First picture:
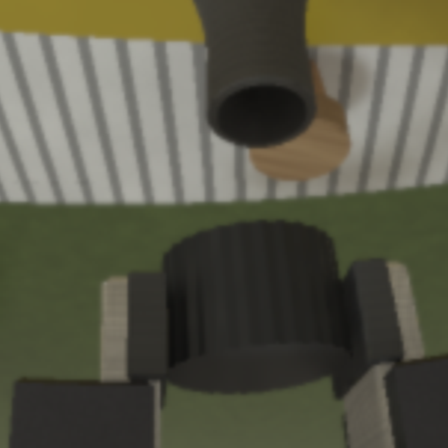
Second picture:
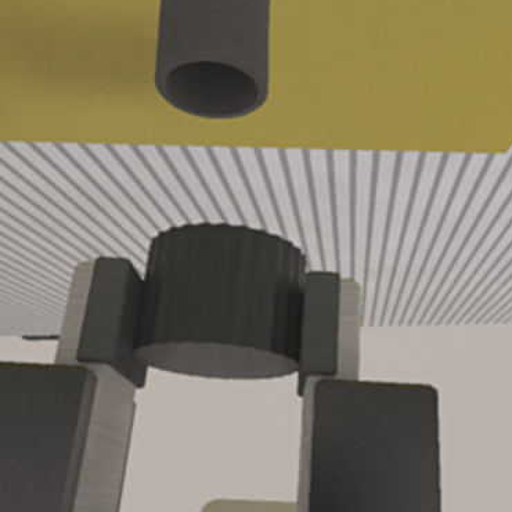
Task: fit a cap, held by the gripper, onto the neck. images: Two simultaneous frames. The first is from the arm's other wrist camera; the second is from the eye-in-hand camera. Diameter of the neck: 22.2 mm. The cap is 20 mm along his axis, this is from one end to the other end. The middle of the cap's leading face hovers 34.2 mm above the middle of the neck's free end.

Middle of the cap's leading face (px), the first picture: x=248, y=259
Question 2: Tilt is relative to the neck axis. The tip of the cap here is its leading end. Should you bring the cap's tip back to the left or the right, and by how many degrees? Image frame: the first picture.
The right, 3.0°
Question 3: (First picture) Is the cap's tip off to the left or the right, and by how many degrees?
The left, 3.0°
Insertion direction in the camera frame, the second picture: [-0.02, -0.96, 0.28]
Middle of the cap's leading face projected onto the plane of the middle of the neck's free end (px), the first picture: x=241, y=108
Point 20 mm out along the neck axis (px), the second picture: x=208, y=182
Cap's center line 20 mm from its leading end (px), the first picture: x=258, y=371
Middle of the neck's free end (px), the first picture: x=261, y=115
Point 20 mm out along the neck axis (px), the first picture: x=267, y=197
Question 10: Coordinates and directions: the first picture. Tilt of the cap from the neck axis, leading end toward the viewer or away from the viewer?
Toward
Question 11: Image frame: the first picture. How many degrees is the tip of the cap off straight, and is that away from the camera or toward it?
5.2°, toward the camera
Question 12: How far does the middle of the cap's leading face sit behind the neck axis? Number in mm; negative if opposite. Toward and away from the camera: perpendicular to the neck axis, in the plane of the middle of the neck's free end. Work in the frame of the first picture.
-3
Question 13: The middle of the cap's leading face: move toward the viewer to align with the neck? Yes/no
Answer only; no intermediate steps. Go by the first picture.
No
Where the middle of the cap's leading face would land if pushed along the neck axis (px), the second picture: x=234, y=96
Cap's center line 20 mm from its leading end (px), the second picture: x=217, y=363
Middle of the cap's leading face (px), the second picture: x=229, y=257
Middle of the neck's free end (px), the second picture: x=212, y=90
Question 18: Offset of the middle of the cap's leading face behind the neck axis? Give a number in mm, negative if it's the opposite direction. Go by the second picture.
+1
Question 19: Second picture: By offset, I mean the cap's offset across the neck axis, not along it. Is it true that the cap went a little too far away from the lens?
Yes
